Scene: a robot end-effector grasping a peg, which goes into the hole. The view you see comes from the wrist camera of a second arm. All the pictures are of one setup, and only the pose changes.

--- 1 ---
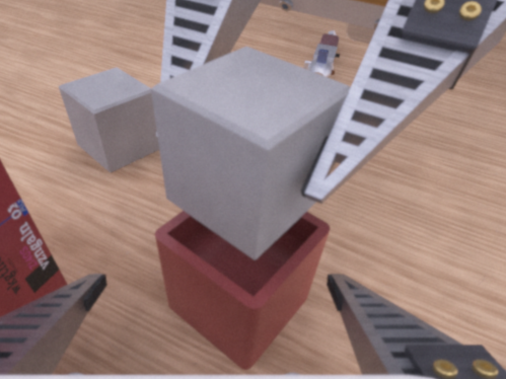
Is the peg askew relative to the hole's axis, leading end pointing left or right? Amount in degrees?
0°
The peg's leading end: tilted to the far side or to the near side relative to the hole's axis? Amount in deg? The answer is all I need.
0°
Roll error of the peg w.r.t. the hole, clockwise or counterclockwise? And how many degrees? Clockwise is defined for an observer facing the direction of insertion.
clockwise, 1°
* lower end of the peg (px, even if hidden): (246, 199)
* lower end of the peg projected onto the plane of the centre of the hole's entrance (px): (244, 219)
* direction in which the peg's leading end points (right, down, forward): [-0.05, 0.69, 0.73]

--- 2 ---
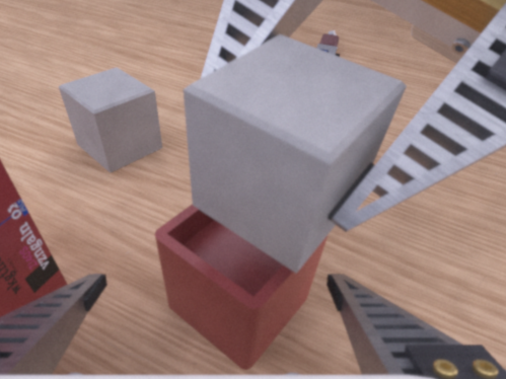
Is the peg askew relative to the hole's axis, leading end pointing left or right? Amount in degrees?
left, 1°
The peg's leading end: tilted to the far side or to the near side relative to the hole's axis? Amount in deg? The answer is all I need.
far side, 4°
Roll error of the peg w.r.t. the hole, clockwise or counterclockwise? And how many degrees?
counterclockwise, 1°
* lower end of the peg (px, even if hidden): (277, 202)
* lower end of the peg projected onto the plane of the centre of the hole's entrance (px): (272, 235)
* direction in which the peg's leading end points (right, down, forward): [-0.05, 0.64, 0.77]

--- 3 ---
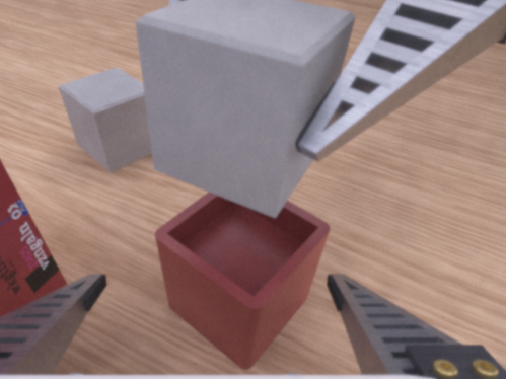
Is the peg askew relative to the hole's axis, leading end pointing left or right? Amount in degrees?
left, 1°
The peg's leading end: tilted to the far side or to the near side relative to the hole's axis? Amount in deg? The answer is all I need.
near side, 2°
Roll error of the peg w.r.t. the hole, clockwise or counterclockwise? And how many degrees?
counterclockwise, 12°
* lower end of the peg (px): (242, 161)
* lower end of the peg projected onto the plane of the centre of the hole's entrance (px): (239, 221)
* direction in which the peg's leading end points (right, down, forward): [-0.07, 0.71, 0.70]

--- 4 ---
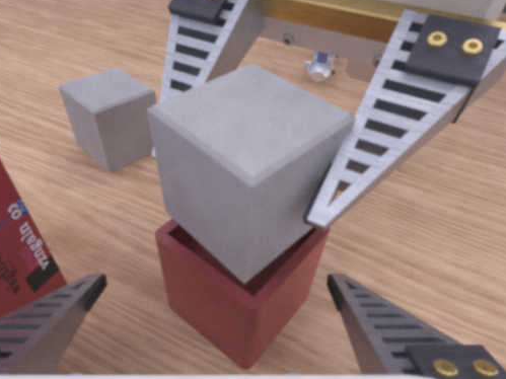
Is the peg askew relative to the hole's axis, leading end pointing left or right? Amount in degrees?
0°
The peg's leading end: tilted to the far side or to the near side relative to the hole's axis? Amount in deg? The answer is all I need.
far side, 3°
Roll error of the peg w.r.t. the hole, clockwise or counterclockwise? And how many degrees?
clockwise, 7°
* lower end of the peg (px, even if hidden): (245, 216)
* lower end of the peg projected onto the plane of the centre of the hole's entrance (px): (244, 230)
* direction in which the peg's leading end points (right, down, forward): [-0.04, 0.65, 0.76]

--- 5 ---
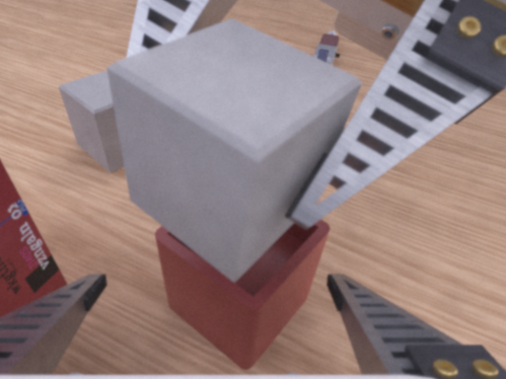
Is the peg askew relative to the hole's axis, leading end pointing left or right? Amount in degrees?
left, 4°
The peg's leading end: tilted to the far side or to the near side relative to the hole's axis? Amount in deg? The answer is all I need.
far side, 3°
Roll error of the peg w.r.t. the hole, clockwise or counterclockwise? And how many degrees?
0°
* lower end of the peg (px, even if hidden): (226, 204)
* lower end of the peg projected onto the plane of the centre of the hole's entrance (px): (225, 250)
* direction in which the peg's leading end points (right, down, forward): [-0.12, 0.64, 0.76]

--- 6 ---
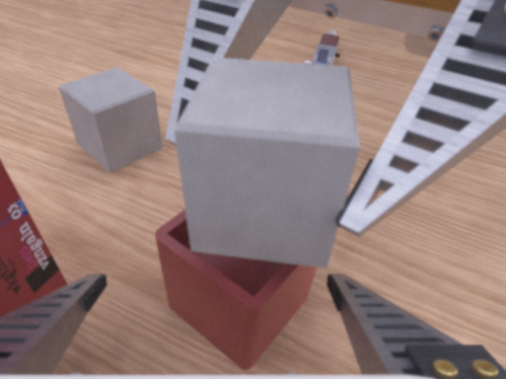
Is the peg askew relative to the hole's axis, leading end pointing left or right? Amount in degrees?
right, 3°
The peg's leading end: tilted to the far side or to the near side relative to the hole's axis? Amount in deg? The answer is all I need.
near side, 2°
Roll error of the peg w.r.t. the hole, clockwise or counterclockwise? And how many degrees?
counterclockwise, 30°
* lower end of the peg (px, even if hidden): (265, 215)
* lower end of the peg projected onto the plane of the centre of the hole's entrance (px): (261, 242)
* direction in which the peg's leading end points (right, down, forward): [-0.01, 0.71, 0.70]

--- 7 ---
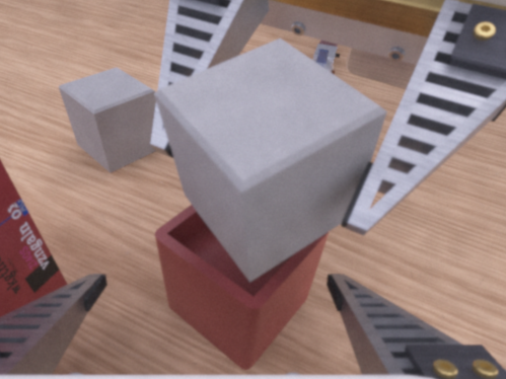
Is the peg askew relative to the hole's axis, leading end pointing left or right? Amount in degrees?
right, 5°
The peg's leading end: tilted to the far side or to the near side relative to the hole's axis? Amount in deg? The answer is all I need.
far side, 9°
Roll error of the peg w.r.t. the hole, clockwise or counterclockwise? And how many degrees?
clockwise, 17°
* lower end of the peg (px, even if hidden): (265, 207)
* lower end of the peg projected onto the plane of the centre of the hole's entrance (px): (261, 237)
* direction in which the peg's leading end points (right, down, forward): [0.05, 0.57, 0.82]

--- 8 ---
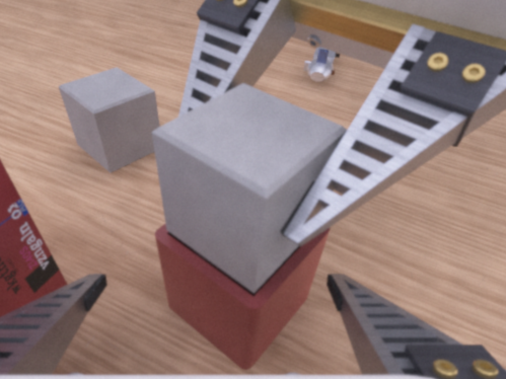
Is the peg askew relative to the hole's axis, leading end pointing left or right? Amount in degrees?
0°
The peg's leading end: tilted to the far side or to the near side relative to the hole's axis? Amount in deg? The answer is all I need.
0°
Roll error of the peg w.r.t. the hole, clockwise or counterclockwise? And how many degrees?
0°
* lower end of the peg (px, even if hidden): (244, 229)
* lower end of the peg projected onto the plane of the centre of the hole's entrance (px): (244, 230)
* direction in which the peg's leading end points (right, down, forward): [-0.05, 0.69, 0.73]
